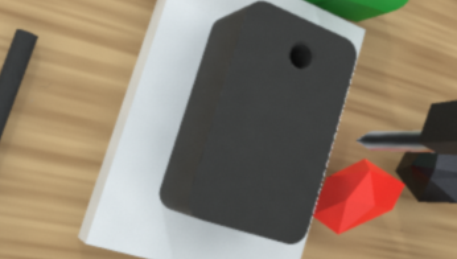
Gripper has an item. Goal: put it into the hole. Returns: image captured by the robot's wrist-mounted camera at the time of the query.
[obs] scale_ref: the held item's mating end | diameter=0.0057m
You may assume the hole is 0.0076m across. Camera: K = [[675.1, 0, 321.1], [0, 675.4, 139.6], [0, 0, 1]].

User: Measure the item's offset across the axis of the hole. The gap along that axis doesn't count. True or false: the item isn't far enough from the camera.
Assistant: False
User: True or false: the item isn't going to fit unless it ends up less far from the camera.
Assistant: True
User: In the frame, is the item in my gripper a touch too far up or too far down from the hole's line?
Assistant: down
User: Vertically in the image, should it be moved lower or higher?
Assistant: Higher
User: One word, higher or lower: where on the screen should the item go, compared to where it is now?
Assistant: higher
